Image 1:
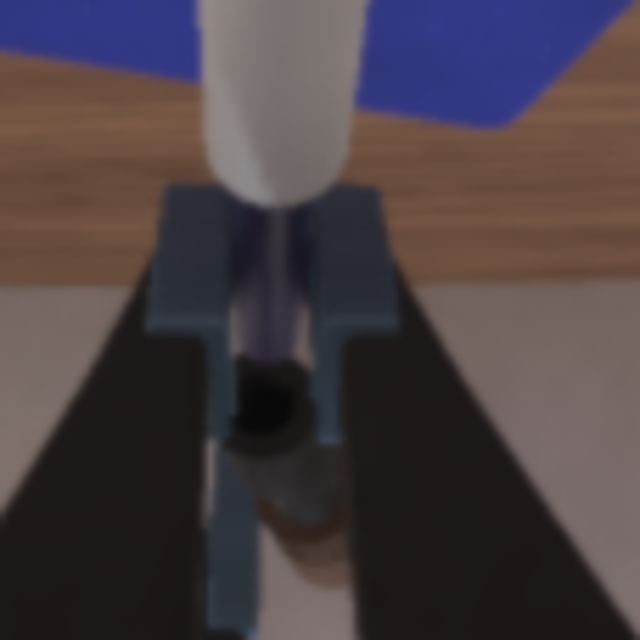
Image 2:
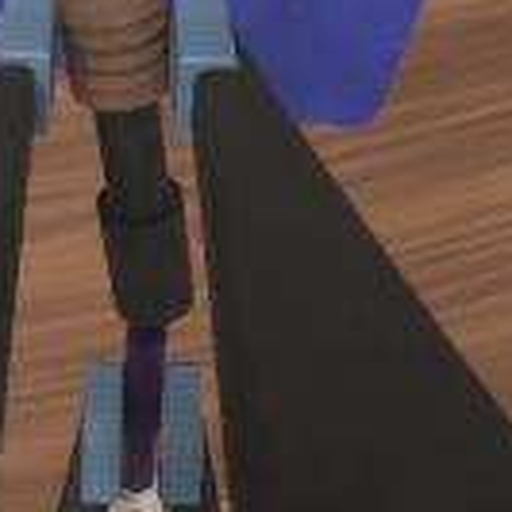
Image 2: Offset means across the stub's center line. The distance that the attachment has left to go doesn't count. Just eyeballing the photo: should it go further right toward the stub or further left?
It should go further left.

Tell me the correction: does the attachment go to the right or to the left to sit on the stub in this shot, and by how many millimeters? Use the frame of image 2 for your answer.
To the left, 1 millimeter

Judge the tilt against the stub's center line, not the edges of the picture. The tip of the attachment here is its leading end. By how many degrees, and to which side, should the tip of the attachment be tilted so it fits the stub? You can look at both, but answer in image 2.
9° to the left

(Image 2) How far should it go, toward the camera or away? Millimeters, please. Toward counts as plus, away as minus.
-4 mm

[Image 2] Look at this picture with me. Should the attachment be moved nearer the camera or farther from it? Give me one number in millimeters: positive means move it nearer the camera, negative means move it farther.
-4 mm

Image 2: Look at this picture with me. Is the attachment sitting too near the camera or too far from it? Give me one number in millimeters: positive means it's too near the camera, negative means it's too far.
+4 mm
